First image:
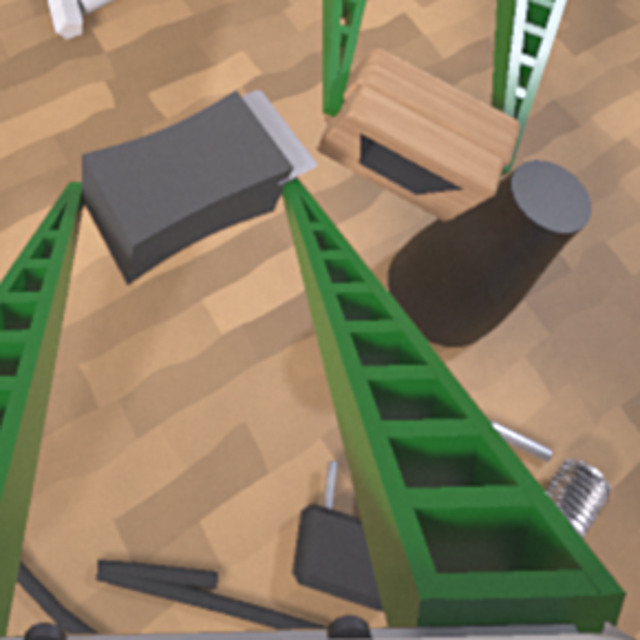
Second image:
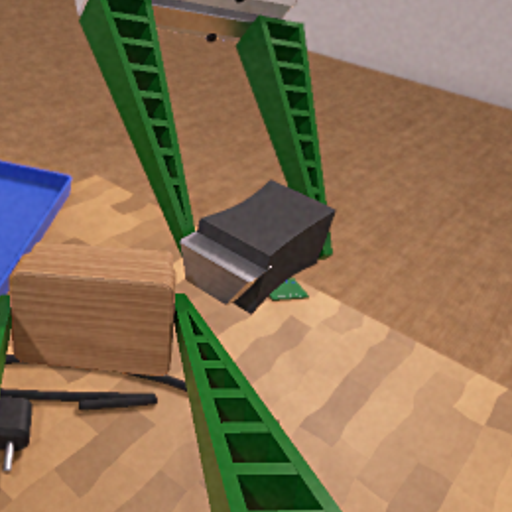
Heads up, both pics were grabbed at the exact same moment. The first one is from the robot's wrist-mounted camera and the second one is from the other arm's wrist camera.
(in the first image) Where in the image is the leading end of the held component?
(283, 138)
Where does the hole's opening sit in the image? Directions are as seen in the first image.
(399, 170)
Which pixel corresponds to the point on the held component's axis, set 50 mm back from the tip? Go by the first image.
(127, 210)
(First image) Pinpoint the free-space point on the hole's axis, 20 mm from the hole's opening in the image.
(377, 230)
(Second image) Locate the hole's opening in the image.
(102, 285)
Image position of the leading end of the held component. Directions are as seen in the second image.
(209, 277)
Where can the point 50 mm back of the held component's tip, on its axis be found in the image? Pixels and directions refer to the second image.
(285, 227)
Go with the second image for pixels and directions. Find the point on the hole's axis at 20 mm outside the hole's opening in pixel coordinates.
(111, 257)
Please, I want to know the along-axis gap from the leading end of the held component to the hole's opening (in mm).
9.7 mm
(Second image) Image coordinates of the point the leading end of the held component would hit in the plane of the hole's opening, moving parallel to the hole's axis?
(208, 291)
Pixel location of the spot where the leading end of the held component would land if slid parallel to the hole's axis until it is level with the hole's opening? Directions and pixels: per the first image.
(296, 112)
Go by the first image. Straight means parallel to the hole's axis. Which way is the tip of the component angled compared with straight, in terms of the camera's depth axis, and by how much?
Away from the camera, 10°
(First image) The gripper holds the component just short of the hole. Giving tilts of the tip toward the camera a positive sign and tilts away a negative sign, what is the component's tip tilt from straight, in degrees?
-10°
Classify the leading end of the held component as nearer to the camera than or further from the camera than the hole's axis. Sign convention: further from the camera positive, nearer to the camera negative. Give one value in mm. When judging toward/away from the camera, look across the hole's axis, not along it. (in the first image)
-7.4
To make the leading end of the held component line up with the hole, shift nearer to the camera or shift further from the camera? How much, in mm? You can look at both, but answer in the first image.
Further, 7.4 mm
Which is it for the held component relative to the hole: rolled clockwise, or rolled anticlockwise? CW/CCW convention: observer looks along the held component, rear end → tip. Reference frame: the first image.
Anticlockwise
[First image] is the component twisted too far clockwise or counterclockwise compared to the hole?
counterclockwise
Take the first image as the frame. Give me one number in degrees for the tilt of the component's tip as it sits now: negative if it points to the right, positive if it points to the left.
-33°
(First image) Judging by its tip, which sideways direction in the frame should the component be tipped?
Left
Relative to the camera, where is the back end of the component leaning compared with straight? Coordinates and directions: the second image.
Toward the camera
